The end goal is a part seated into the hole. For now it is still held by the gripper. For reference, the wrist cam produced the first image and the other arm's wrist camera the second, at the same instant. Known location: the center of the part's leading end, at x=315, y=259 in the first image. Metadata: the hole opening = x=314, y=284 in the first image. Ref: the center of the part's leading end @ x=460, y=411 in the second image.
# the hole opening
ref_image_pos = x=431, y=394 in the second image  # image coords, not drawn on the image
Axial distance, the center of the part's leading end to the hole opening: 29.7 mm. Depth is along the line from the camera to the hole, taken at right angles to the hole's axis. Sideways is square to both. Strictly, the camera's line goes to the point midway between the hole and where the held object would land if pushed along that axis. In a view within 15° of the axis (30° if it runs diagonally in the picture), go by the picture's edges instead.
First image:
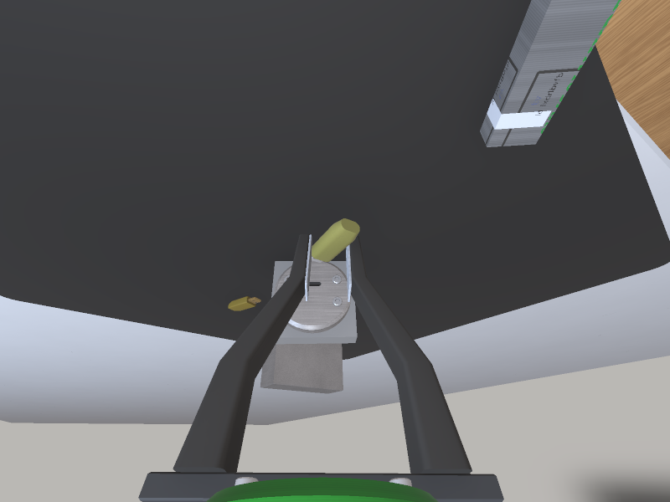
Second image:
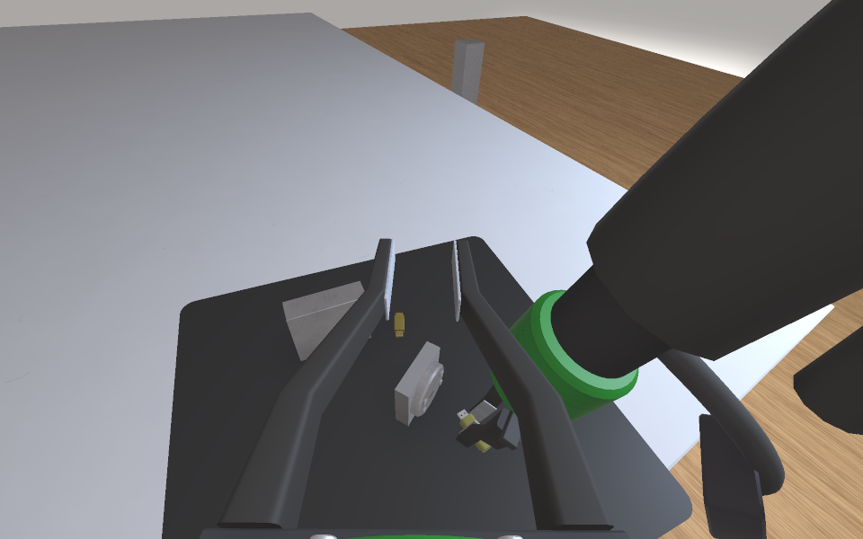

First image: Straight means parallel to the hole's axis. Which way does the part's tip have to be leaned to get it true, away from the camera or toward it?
Toward

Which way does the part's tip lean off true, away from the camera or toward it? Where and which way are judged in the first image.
Away

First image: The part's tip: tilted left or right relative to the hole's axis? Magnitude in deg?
left, 28°

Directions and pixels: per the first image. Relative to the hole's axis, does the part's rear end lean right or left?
right
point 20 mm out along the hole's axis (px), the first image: x=313, y=268
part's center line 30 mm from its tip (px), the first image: x=342, y=233
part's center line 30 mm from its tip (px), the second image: x=482, y=441
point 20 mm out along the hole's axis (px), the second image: x=451, y=405
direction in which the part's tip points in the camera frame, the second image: [-0.55, -0.57, 0.61]
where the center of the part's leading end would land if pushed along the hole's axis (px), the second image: x=430, y=395
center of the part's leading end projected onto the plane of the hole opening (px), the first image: x=316, y=284
